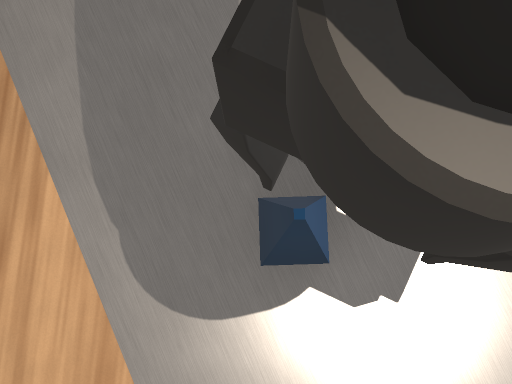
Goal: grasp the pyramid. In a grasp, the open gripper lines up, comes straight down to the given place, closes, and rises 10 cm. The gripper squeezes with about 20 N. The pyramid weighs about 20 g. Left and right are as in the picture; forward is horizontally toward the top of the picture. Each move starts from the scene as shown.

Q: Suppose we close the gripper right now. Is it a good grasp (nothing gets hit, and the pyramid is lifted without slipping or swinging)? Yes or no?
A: No

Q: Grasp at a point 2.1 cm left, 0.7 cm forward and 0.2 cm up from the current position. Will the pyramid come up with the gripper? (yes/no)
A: no

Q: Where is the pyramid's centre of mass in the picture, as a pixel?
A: (294, 226)

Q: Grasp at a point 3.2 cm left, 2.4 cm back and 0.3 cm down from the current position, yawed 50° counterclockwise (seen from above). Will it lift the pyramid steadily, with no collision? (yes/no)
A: no

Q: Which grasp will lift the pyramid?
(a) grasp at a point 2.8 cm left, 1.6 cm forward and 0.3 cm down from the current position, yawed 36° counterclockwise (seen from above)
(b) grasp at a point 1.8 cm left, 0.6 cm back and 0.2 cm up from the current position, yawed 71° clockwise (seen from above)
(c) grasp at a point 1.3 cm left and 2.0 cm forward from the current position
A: (b)

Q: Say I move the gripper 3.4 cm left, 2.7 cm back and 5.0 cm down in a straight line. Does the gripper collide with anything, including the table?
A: Yes.

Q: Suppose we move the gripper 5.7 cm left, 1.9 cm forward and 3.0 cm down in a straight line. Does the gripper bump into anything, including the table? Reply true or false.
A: true
